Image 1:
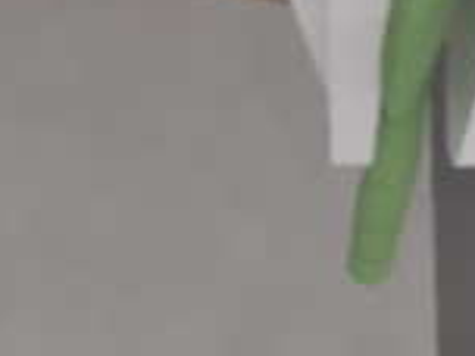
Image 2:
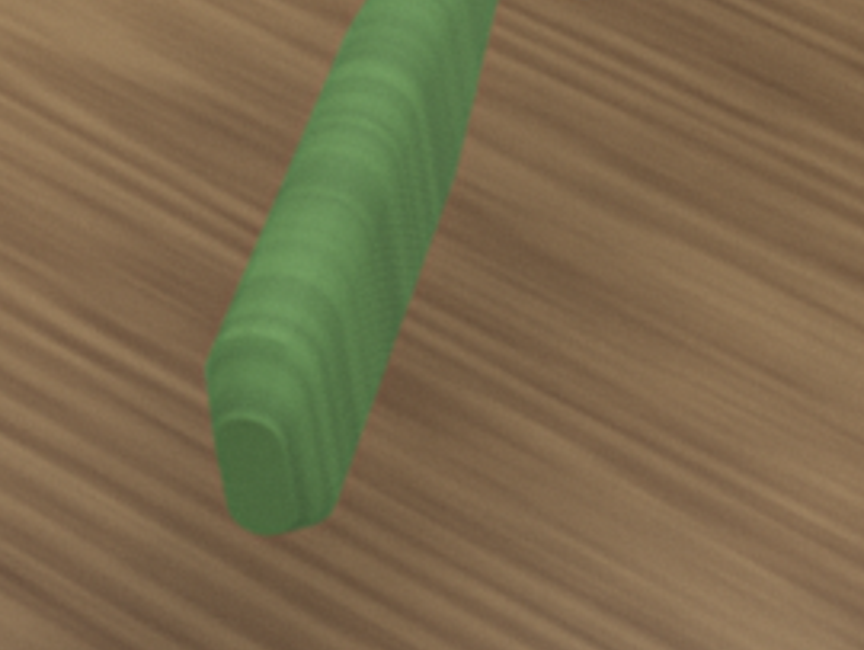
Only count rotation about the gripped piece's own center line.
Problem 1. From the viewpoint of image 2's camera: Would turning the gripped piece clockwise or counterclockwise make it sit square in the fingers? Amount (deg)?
16° clockwise
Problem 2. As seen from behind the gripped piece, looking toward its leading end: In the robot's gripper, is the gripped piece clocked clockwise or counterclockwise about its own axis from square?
Clockwise
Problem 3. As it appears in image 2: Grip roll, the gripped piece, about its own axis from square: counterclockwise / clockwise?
Counterclockwise
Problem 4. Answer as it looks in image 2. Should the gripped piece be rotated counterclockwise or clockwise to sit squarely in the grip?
Clockwise
